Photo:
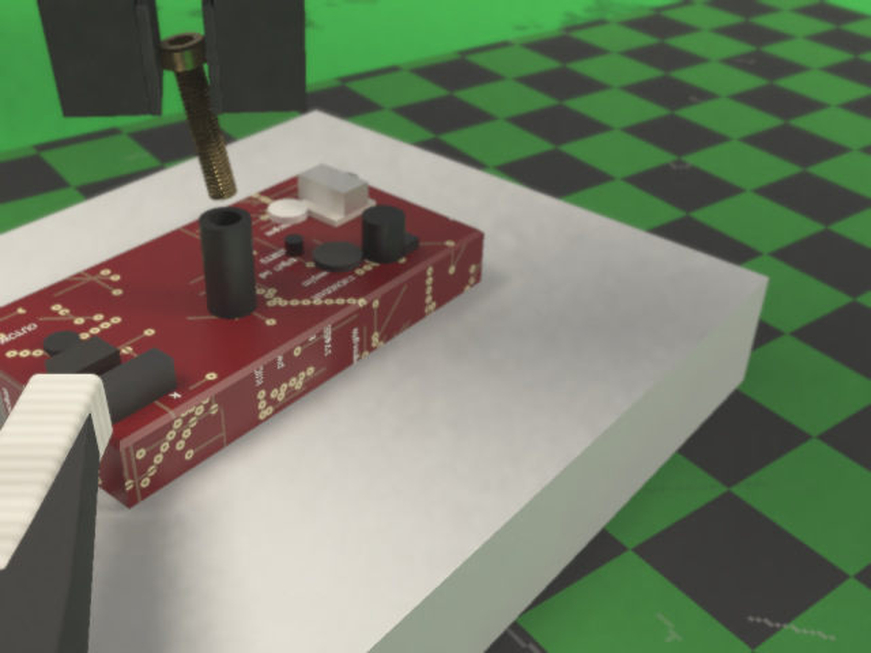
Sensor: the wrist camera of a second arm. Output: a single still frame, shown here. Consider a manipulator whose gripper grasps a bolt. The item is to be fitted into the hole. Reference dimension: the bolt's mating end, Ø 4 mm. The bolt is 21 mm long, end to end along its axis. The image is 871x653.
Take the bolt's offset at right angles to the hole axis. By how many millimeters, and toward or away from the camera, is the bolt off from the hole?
1 mm away from the camera.
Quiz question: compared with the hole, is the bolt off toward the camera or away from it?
Away from it
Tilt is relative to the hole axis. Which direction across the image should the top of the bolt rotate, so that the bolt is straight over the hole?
Right
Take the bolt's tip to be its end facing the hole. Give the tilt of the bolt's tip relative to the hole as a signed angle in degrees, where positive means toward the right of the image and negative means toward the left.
+10°
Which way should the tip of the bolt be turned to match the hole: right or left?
Left
